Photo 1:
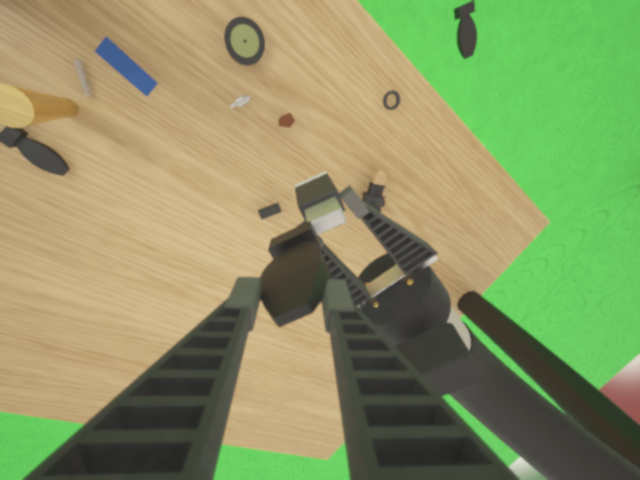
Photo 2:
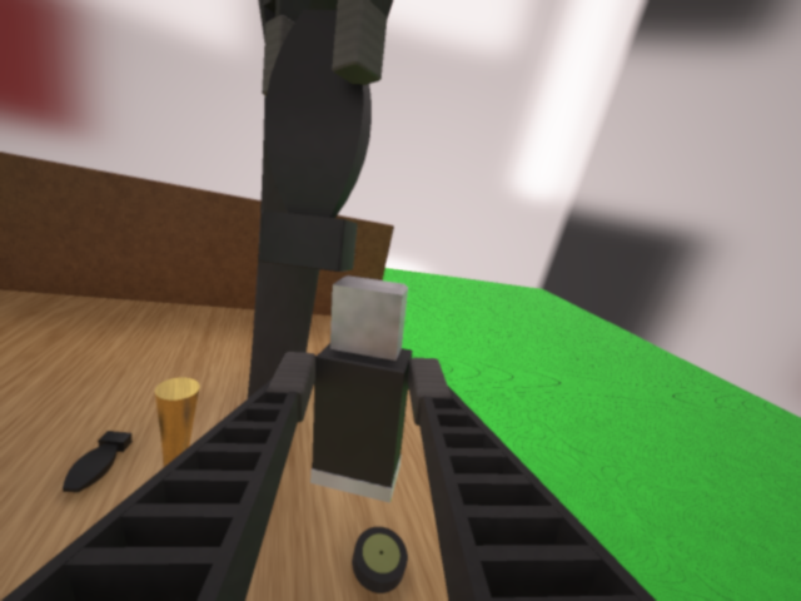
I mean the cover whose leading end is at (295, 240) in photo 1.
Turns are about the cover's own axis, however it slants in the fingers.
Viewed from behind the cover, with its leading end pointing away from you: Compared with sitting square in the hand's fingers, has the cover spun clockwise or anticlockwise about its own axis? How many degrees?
Anticlockwise, 29°

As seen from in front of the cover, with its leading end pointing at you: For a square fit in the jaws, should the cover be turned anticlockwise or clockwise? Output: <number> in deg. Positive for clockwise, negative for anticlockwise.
-29

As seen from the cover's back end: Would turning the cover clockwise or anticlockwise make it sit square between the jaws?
Clockwise

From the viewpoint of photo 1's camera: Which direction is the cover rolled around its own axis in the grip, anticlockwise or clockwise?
Anticlockwise
